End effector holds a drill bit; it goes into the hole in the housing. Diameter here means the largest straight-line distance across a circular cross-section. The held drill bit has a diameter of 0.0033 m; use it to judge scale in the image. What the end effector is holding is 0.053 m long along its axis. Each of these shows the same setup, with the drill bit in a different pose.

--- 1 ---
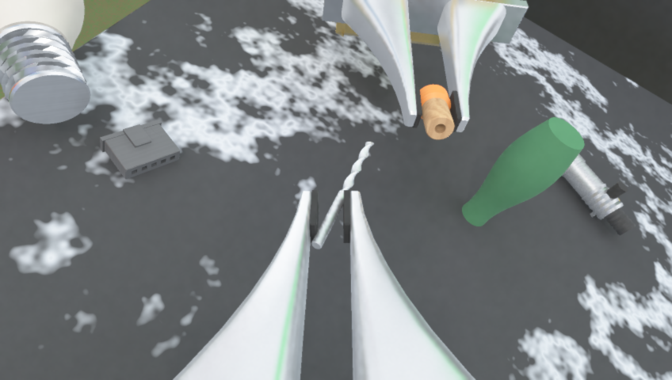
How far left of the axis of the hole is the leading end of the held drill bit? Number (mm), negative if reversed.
27
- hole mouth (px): (440, 128)

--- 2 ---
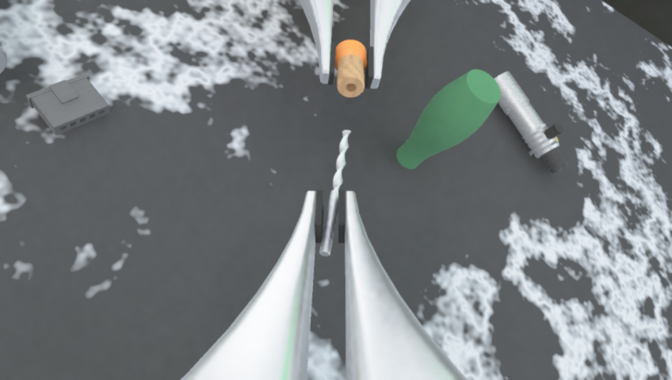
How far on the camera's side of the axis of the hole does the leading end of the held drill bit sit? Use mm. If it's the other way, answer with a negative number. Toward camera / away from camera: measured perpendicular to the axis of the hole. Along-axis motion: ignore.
-1
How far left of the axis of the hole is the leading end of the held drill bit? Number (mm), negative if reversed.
2
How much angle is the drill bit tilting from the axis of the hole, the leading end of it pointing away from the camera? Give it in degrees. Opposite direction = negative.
1
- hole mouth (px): (350, 87)

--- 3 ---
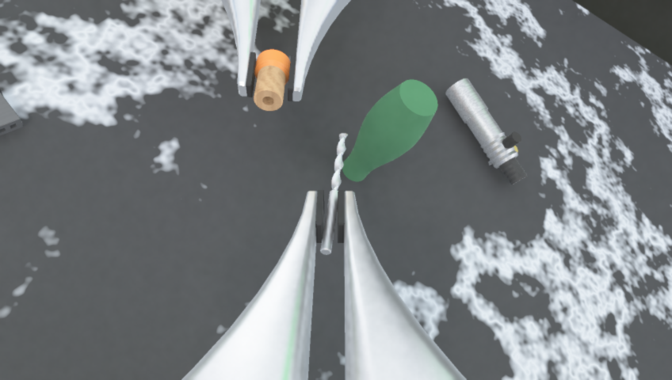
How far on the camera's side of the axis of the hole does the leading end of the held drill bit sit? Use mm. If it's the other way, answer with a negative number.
-4
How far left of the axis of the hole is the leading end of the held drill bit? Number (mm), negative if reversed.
-29
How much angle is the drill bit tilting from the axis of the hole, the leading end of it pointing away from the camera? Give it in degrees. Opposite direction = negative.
4
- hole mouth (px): (268, 100)

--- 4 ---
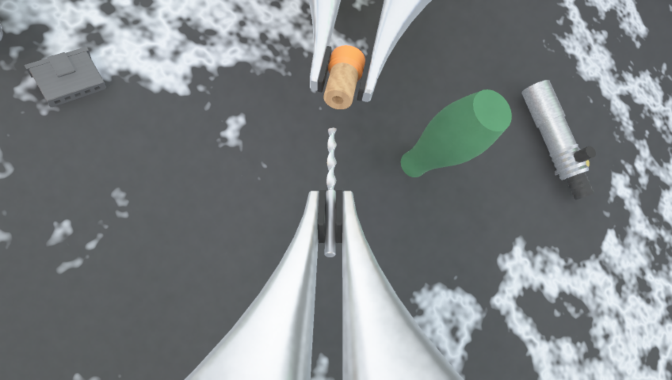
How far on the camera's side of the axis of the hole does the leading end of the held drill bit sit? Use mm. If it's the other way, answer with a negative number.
-4
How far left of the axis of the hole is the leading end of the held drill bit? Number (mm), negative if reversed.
-1
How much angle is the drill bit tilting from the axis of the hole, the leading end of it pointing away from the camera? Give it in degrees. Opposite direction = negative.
8
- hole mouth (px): (337, 100)

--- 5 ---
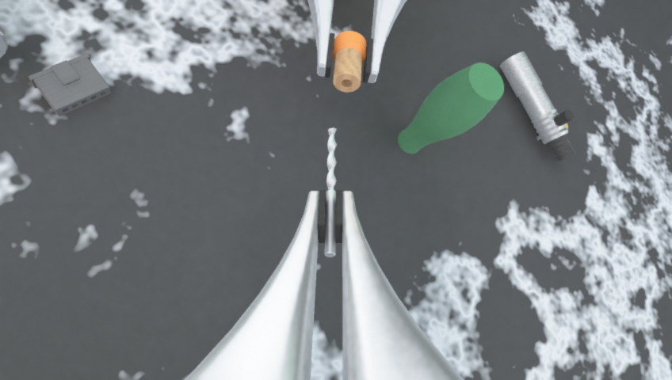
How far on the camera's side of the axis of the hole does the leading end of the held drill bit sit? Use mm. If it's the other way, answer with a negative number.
0
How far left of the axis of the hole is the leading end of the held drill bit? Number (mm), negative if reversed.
4
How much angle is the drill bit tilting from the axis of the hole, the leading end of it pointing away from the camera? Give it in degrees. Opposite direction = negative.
7
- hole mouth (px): (346, 83)

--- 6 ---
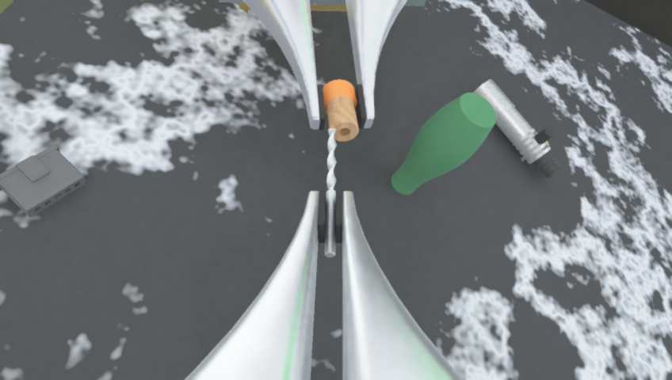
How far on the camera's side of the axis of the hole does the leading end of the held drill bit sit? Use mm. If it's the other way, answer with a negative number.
3
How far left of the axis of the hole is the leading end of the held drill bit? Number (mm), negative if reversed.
4
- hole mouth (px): (344, 132)

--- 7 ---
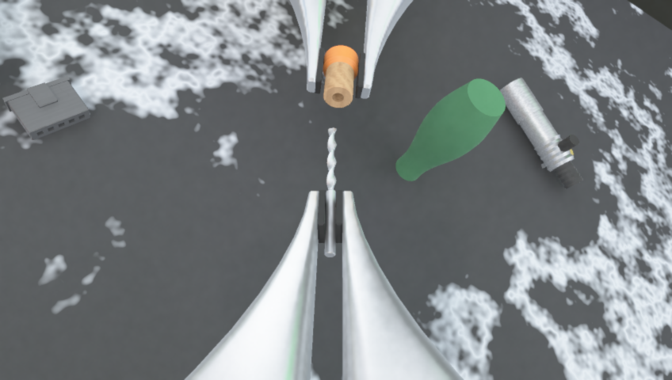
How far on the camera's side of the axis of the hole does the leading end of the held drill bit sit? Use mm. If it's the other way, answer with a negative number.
-7
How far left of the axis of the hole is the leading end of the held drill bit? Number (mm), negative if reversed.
1
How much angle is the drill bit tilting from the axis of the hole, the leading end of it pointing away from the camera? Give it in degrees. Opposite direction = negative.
1
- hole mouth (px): (338, 97)

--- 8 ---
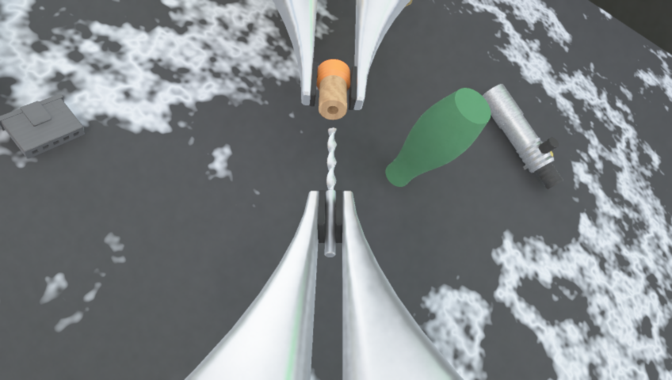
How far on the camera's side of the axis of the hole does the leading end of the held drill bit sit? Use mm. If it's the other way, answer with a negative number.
0
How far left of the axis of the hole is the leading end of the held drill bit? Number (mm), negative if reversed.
0
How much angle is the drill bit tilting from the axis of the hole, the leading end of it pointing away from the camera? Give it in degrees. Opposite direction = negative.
0
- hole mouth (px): (332, 110)
